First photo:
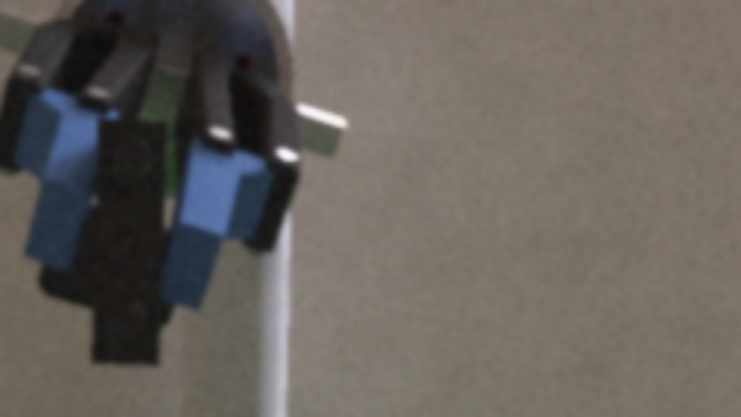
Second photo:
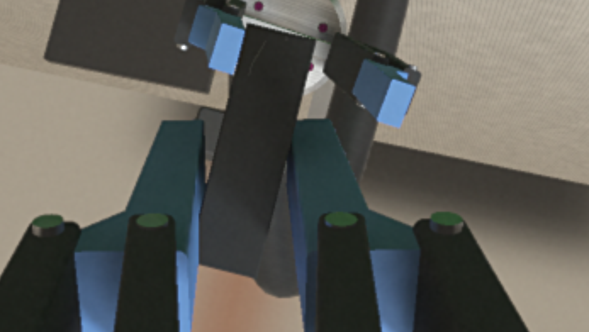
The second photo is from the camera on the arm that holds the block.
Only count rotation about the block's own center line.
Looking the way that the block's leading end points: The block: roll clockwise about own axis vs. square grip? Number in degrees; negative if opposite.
14
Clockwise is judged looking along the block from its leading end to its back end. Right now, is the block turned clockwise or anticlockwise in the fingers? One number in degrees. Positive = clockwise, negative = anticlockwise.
-14
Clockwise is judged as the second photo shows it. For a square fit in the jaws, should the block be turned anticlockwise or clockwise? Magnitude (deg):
Anticlockwise, 14°
